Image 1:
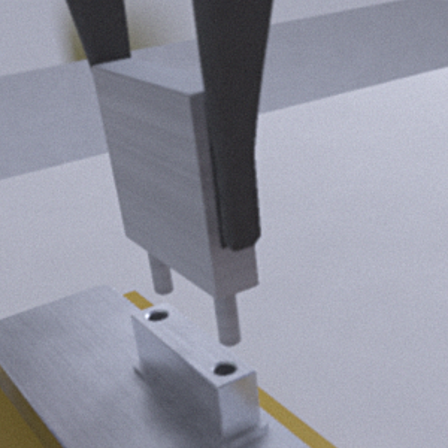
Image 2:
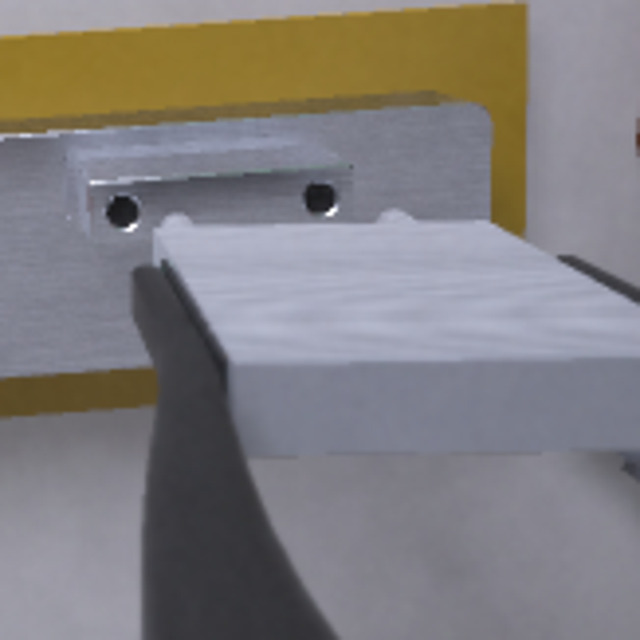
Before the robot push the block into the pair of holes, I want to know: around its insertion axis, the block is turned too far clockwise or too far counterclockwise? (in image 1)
Too far clockwise
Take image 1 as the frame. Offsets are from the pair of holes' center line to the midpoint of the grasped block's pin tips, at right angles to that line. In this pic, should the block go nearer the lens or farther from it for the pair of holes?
Farther
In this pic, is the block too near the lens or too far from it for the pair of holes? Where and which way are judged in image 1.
Too near
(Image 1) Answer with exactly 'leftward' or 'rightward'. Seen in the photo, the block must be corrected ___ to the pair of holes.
leftward
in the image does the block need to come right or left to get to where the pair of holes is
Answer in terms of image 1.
left
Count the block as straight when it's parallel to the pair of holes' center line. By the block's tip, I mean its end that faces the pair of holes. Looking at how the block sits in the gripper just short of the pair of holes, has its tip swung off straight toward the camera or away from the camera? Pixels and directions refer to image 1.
Its tip has swung 1.6° toward the camera.
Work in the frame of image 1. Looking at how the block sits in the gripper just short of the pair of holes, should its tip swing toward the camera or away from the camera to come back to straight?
Its tip should swing 1.6° away from the camera.
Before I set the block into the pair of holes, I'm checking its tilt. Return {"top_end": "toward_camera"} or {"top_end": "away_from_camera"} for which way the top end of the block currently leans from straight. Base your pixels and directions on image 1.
{"top_end": "away_from_camera"}
